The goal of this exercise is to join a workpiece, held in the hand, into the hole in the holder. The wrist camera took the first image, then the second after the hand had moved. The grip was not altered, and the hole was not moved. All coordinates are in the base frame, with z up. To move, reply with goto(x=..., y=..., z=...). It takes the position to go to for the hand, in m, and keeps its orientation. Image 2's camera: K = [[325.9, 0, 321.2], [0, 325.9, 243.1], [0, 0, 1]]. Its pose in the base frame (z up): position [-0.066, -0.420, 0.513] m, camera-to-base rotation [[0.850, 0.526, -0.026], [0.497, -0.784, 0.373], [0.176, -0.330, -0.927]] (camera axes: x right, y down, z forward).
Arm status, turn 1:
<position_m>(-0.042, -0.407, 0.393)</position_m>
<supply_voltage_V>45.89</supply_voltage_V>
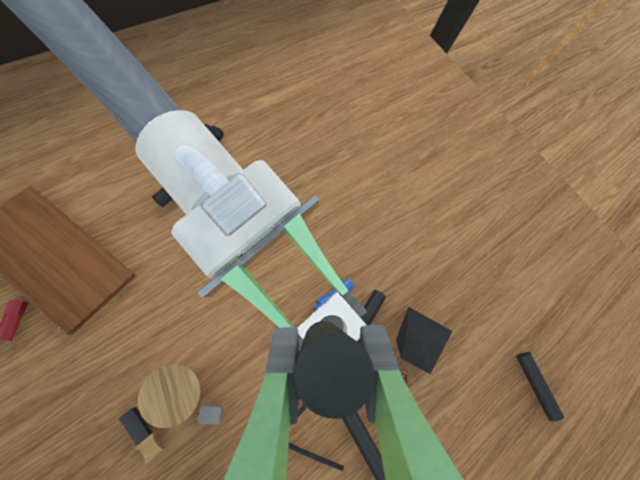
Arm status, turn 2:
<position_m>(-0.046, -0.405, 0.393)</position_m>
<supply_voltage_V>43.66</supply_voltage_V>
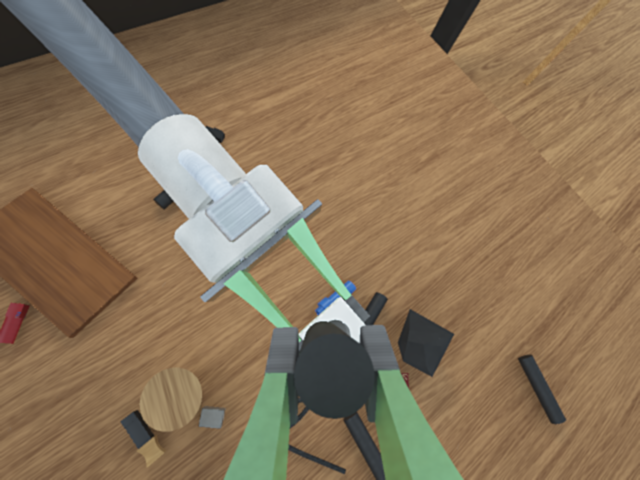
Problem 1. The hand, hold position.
goto(x=-0.046, y=-0.405, z=0.393)
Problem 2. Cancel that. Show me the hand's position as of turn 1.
(-0.042, -0.407, 0.393)
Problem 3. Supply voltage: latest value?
43.66 V
